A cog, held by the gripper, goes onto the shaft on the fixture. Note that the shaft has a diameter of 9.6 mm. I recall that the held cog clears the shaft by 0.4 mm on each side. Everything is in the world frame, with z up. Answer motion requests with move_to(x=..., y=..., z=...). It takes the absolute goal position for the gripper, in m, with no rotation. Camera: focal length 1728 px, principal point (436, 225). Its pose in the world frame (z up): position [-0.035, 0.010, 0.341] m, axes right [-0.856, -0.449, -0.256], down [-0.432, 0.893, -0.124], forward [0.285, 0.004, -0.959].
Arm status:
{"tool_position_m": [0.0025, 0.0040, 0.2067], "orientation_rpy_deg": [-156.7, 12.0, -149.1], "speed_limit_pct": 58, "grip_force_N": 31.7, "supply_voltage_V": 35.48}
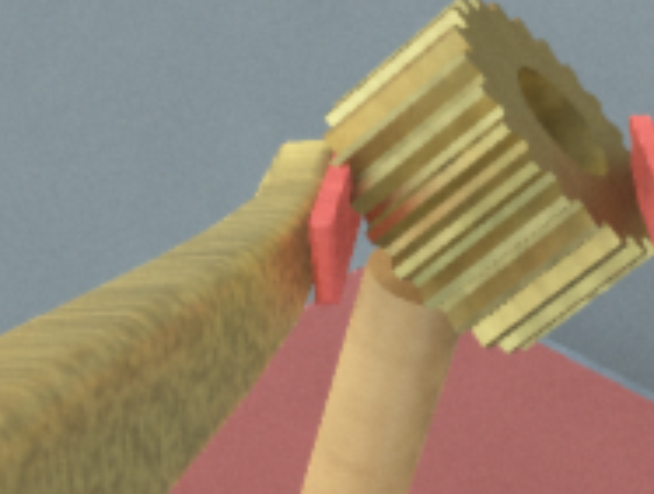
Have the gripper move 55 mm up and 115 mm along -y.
move_to(x=0.0025, y=-0.1110, z=0.2617)
